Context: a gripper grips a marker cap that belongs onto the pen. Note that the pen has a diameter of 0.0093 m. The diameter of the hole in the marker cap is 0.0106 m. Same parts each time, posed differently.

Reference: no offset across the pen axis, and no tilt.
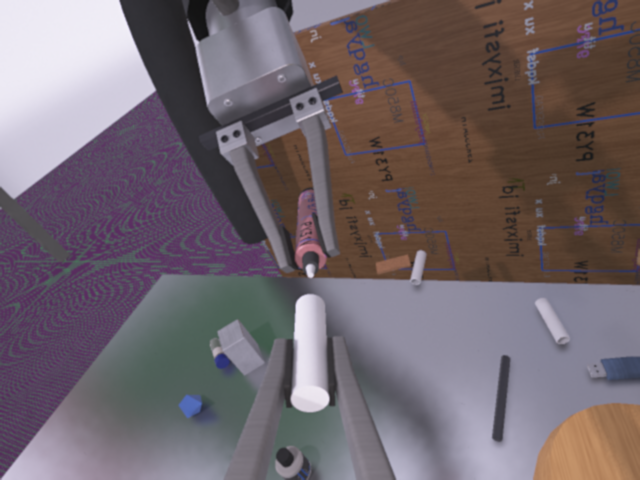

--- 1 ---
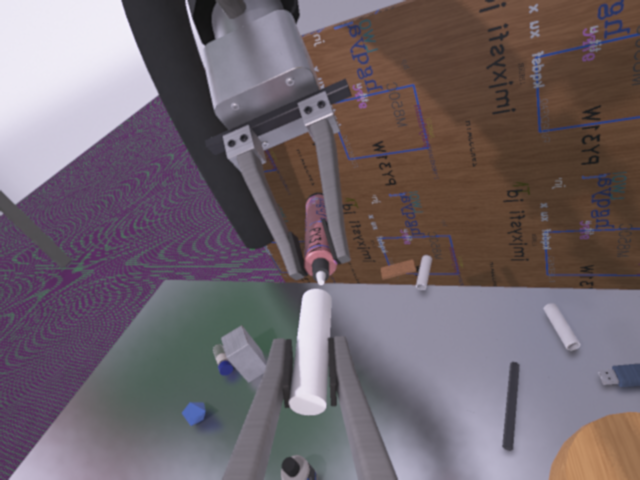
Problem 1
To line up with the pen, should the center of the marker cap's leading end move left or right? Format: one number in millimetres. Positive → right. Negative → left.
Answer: +2
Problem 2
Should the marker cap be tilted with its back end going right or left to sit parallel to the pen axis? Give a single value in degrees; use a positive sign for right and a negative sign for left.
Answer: +5
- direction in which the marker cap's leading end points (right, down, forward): [0.06, -0.60, 0.80]
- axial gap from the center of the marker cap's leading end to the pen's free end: 18 mm

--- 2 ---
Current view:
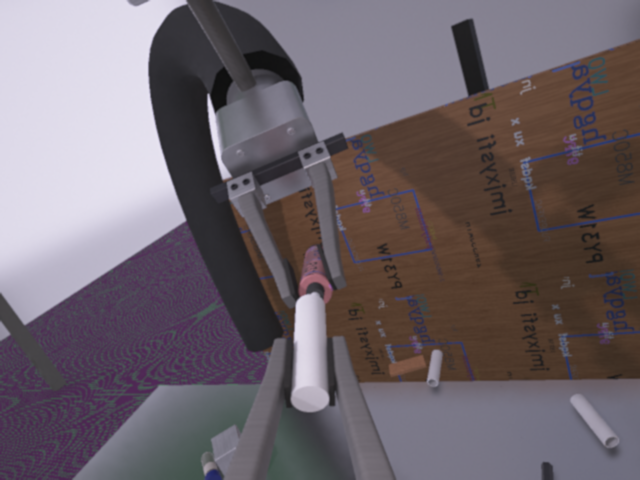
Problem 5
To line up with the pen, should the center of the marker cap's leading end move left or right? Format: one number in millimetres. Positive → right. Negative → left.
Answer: +2
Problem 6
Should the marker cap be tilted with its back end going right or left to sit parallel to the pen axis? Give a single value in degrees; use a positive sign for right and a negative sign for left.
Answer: -3
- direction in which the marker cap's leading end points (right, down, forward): [-0.02, -0.48, 0.88]
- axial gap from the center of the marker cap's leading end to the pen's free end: 6 mm

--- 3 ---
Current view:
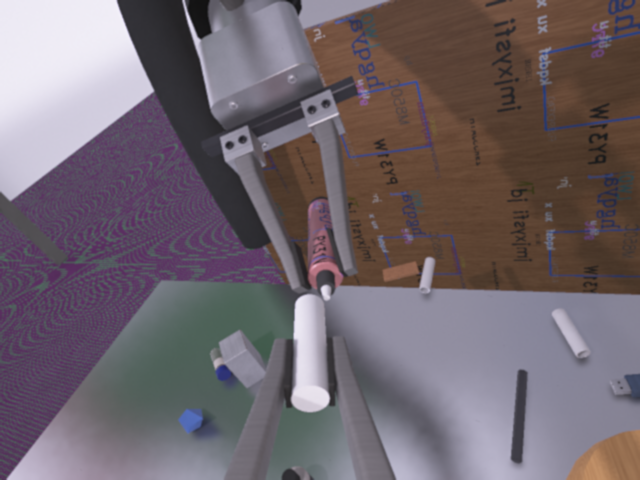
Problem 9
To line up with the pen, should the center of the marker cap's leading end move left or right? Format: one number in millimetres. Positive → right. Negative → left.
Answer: +8
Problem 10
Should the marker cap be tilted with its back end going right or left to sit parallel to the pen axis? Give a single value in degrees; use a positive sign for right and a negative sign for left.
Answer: 0
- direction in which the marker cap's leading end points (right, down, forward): [-0.03, -0.48, 0.88]
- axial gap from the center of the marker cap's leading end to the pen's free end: 2 mm
